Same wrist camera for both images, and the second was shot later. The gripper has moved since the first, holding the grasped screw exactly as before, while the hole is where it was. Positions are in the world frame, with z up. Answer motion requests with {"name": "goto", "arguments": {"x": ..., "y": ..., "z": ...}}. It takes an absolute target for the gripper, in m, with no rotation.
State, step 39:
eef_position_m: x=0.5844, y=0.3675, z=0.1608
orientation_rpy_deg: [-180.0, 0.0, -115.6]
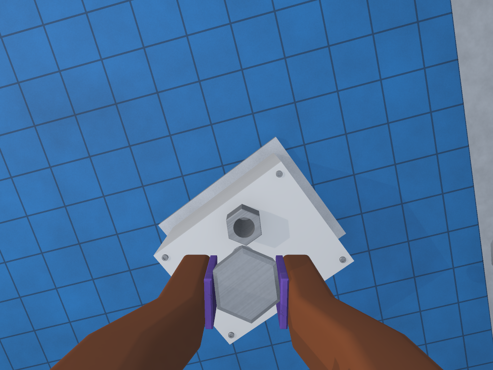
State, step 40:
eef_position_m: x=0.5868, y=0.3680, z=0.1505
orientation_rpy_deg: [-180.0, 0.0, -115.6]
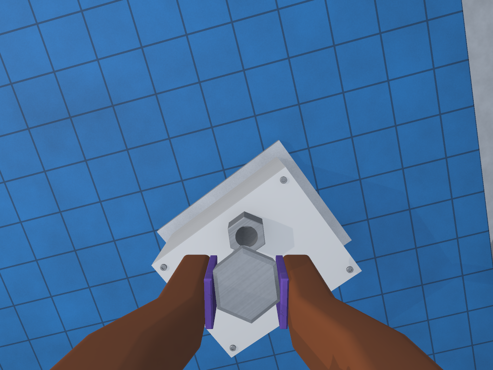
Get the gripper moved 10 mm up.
{"name": "goto", "arguments": {"x": 0.5868, "y": 0.3680, "z": 0.1605}}
